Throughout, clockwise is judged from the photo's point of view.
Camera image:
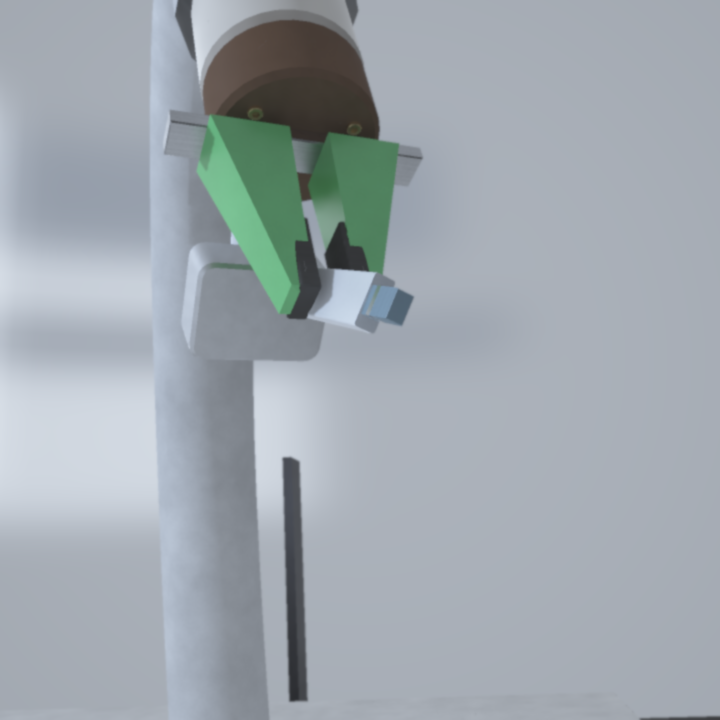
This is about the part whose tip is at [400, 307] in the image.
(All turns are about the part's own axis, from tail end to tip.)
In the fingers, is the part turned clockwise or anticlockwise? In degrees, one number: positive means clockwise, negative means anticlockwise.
+20

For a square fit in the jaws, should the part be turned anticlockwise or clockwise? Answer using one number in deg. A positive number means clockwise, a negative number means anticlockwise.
-20
